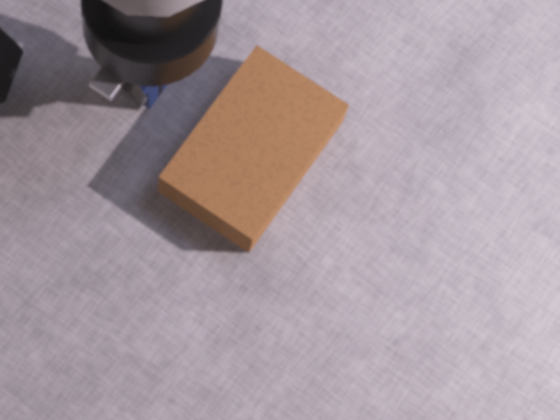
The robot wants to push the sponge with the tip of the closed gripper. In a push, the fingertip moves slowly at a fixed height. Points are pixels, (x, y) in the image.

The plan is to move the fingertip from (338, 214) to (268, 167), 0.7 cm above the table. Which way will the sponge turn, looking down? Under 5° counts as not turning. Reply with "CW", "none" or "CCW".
none

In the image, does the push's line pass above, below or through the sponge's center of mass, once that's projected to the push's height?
Through it

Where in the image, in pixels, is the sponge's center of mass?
(252, 148)
